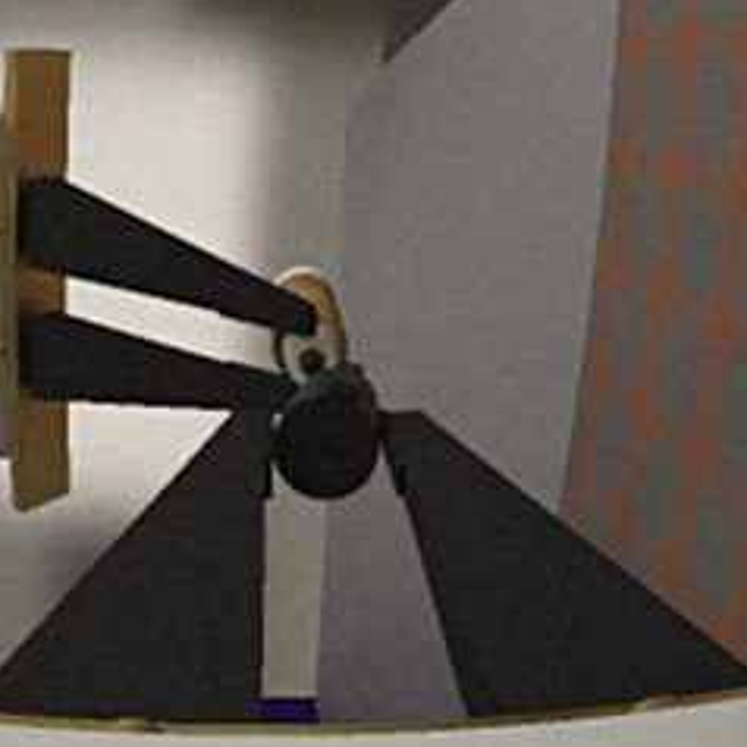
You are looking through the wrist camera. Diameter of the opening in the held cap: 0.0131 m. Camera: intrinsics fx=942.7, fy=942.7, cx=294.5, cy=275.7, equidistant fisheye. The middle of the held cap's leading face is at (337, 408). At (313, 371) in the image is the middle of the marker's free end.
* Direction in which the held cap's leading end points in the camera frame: [0.09, -0.01, 1.00]
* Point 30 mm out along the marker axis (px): (319, 416)
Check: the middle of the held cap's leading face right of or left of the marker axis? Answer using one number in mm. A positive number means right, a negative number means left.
+3
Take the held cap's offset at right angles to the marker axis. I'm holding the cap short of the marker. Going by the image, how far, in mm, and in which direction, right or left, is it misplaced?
3 mm, right
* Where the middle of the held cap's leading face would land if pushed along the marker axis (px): (330, 377)
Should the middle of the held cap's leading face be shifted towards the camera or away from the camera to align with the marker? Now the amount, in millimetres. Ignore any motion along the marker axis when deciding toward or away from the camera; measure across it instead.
2 mm towards
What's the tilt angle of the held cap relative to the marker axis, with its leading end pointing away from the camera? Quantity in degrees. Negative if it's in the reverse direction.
+11
